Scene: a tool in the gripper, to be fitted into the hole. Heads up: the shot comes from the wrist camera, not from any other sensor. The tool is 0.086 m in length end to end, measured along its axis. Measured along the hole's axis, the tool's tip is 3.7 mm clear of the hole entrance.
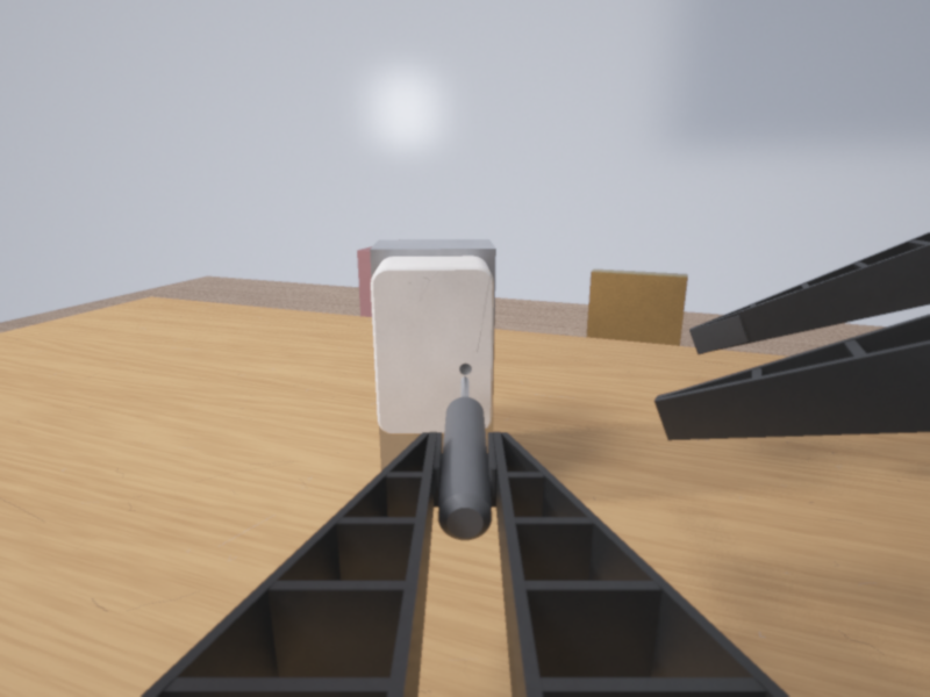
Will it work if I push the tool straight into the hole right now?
No. Swing the tool's back end 2° right, pivoting on its leading end. Move the tool 1 mm to the near side. Then slide it straight in.
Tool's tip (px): (464, 376)
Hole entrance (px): (465, 369)
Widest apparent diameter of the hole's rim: 13 px
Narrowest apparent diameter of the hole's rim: 12 px
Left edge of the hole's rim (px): (459, 370)
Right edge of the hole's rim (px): (471, 368)
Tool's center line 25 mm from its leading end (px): (464, 404)
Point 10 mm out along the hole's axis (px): (466, 379)
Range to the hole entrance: 19.8 cm
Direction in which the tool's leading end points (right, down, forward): [0.00, -0.30, 0.96]
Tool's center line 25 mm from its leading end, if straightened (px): (468, 404)
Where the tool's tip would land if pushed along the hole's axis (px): (464, 372)
